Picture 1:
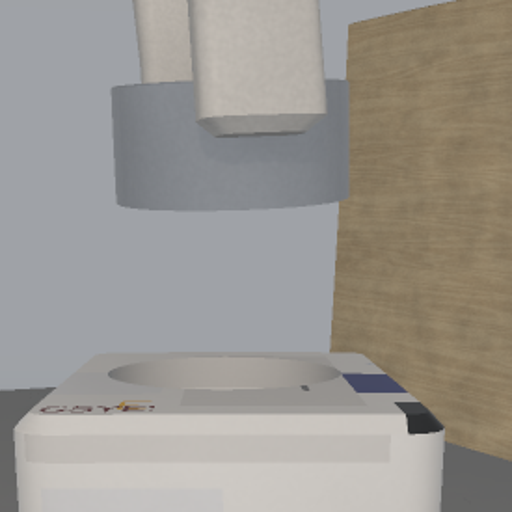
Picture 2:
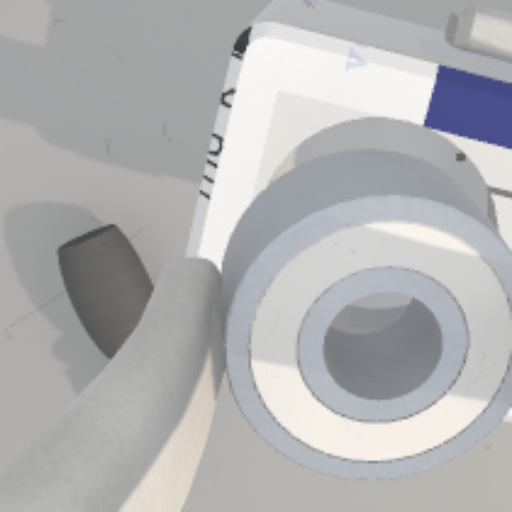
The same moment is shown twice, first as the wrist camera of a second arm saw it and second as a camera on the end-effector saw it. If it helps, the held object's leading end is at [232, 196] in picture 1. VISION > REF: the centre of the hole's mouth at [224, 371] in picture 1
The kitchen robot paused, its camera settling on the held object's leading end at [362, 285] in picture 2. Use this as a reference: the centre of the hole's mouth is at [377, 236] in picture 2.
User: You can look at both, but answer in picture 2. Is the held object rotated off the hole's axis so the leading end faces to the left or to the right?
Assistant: left
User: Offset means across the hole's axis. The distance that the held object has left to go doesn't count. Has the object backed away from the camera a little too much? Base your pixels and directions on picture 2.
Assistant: No
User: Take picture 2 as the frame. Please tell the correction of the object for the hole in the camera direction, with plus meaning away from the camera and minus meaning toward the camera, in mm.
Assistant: +1.6 mm
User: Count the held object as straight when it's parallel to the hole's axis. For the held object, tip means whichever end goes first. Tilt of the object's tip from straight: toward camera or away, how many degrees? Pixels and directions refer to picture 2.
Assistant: Toward, 4°
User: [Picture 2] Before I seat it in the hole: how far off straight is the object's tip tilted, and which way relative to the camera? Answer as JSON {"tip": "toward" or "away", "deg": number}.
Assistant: {"tip": "toward", "deg": 4}
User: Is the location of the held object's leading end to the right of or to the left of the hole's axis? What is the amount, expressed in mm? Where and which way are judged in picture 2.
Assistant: 1.8 mm left
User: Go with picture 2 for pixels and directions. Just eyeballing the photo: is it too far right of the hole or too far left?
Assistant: It's too far left.
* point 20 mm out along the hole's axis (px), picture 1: [224, 238]
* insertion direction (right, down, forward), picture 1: [-0.01, 0.97, 0.24]
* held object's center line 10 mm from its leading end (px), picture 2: [373, 319]
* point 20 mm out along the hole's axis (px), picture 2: [376, 281]
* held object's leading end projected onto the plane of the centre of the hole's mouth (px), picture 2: [364, 225]
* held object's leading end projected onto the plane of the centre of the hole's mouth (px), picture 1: [232, 369]
